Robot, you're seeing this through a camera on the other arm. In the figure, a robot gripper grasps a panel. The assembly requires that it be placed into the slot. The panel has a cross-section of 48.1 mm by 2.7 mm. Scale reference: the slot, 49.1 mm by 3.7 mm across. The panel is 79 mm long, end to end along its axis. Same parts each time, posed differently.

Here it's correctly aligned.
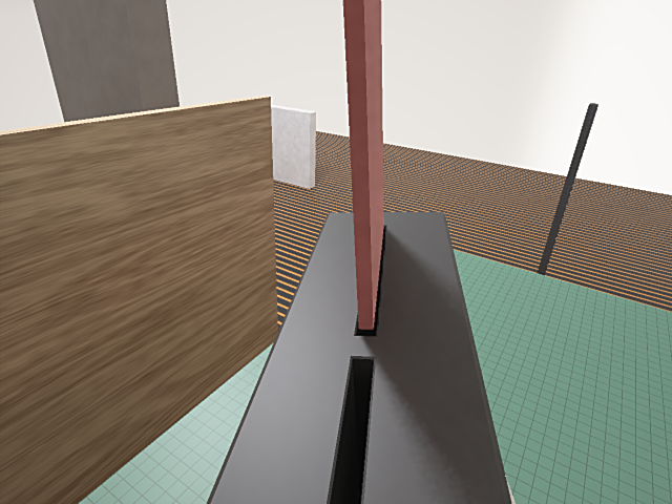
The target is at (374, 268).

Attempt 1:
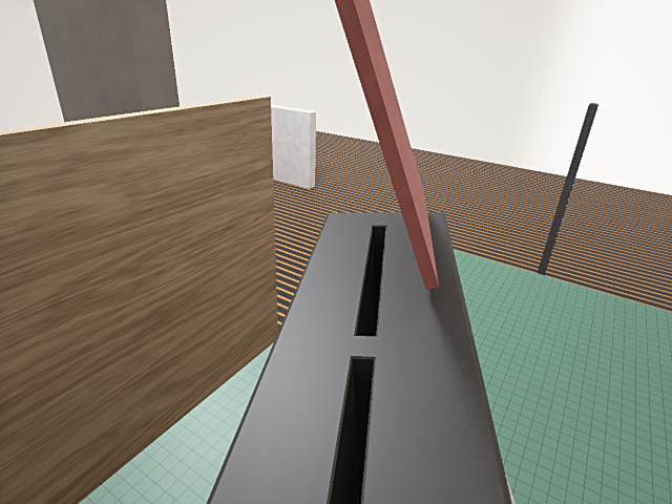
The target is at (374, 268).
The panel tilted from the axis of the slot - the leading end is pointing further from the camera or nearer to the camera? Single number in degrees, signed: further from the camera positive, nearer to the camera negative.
3
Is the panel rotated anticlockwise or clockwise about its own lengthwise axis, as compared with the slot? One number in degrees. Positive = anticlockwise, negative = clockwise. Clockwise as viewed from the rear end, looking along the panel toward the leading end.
1
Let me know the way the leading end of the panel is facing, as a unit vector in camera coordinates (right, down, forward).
[0.34, 0.83, 0.44]

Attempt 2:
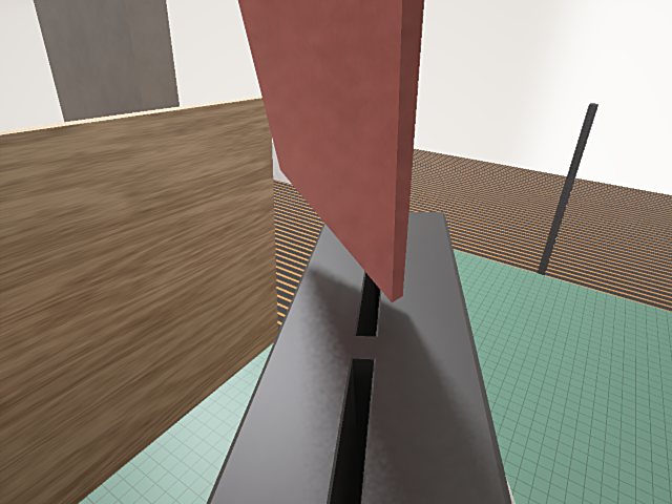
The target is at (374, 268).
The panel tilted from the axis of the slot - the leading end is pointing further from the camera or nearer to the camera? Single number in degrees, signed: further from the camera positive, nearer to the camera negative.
25
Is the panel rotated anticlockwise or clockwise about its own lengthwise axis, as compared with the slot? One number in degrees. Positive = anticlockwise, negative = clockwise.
38
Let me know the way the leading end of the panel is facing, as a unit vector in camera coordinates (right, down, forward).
[0.09, 0.61, 0.79]

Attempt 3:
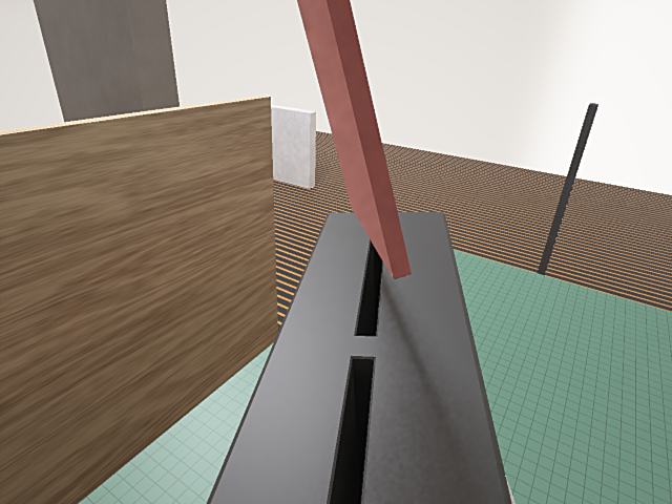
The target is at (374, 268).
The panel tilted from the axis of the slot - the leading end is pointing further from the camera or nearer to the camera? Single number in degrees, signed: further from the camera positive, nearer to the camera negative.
-7
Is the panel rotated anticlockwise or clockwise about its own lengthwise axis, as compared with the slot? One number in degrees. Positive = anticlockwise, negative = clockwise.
15
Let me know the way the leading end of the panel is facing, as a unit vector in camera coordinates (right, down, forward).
[0.26, 0.91, 0.32]

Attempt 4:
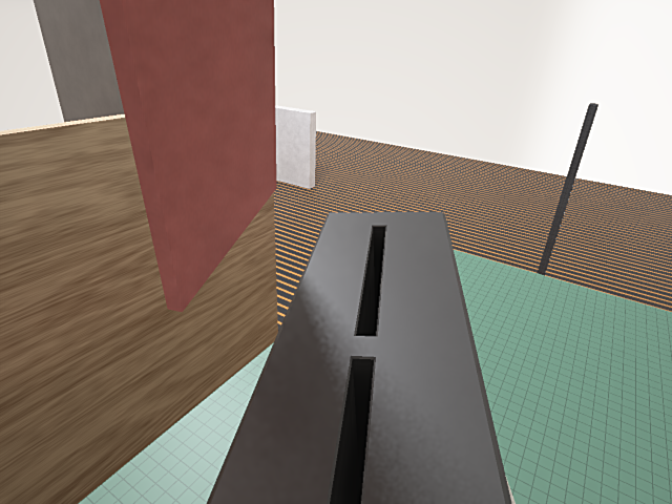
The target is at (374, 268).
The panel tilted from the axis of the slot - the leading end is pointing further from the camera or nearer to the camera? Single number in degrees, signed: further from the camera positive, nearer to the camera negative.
9
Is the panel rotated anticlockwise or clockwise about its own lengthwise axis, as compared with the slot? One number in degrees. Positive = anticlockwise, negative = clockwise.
-4
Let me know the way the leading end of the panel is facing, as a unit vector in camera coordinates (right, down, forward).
[-0.07, 0.81, 0.58]

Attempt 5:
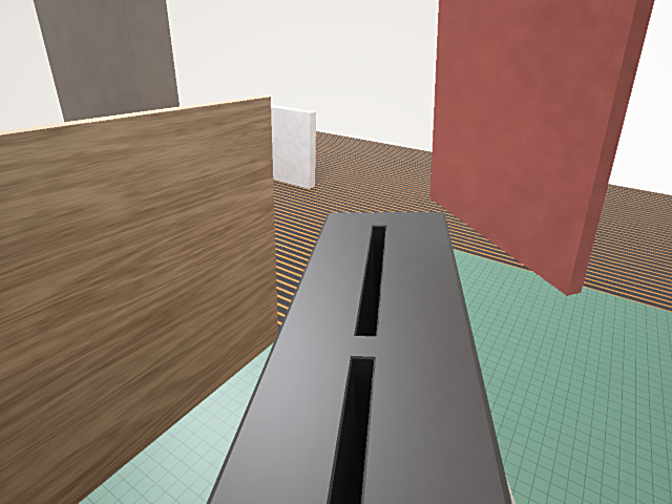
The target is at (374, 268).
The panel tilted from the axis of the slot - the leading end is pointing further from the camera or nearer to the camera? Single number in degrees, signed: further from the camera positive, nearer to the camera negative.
1
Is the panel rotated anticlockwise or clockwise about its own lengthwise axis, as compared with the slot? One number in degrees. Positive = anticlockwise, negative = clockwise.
24
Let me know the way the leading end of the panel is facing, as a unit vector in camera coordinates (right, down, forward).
[0.06, 0.88, 0.47]
